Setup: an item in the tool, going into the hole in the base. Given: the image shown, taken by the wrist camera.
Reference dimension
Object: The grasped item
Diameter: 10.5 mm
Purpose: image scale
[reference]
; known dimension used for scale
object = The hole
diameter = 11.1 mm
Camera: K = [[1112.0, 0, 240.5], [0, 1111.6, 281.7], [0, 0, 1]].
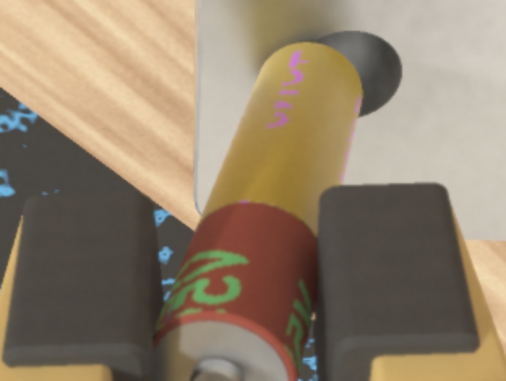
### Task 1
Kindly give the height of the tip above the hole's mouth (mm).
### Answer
2 mm
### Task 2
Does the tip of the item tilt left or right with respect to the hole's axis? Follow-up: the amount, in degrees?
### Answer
right, 10°
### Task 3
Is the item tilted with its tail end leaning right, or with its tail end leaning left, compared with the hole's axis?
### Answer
left
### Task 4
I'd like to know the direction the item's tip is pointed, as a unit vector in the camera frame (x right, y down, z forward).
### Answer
[0.19, -0.58, 0.80]
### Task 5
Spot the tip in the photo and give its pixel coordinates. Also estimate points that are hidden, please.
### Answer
[309, 90]
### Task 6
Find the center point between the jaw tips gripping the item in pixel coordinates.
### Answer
[238, 268]
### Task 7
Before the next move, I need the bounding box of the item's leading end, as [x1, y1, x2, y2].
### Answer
[259, 42, 360, 135]
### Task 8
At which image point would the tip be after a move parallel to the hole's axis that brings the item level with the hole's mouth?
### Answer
[308, 80]
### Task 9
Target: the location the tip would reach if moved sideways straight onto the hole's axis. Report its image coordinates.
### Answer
[348, 86]
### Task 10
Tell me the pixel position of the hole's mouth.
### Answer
[346, 76]
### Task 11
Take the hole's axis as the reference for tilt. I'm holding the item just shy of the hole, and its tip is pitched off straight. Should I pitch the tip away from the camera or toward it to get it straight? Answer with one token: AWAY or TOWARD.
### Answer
TOWARD
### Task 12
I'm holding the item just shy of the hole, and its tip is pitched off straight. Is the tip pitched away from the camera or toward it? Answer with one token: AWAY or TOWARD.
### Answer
AWAY
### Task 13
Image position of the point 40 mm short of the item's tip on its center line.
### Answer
[230, 340]
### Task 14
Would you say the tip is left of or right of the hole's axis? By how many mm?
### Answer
left, 4 mm
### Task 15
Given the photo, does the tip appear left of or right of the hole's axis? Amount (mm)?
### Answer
left, 4 mm
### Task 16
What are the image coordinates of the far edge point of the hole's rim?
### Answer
[351, 119]
